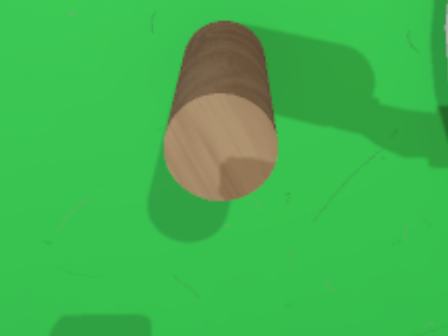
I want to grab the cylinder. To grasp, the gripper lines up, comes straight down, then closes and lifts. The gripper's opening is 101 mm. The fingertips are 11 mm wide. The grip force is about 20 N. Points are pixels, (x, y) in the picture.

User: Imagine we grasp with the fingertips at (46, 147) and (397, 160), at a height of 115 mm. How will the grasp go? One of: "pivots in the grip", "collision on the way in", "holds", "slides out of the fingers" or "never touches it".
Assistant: never touches it
